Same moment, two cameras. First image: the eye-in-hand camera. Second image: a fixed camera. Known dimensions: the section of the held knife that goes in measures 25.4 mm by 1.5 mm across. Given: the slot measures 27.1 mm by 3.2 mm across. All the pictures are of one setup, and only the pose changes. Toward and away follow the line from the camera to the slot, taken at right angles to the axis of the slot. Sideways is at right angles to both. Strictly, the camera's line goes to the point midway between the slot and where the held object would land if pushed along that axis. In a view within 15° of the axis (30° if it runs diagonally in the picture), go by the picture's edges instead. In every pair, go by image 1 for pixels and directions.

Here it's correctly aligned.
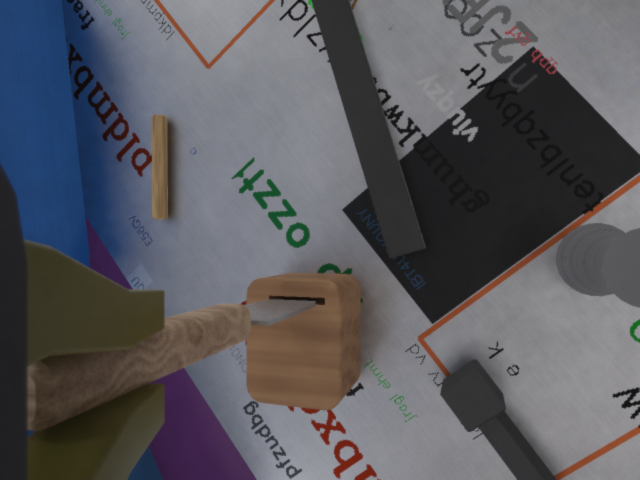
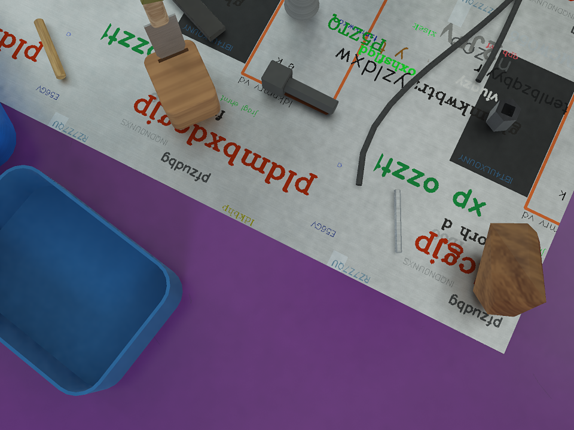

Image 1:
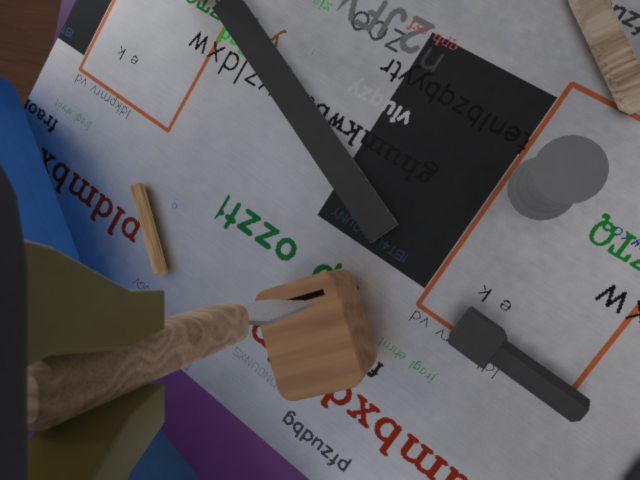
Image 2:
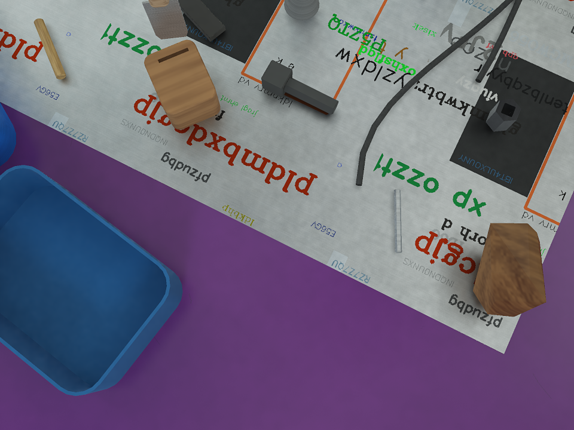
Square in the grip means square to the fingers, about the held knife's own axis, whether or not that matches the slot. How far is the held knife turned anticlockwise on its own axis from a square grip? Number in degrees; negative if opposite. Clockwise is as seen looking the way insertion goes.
0
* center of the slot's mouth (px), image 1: (299, 299)

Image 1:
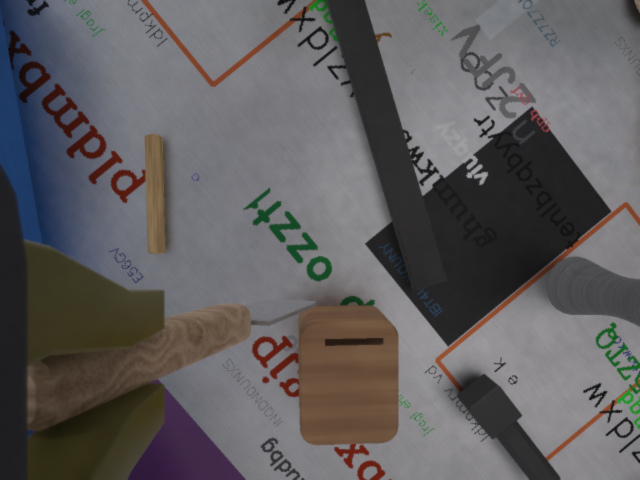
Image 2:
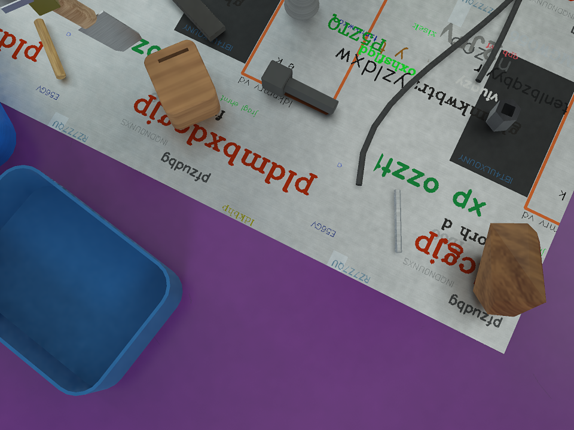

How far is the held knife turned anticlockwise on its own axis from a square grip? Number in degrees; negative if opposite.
0
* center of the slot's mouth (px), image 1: (354, 341)
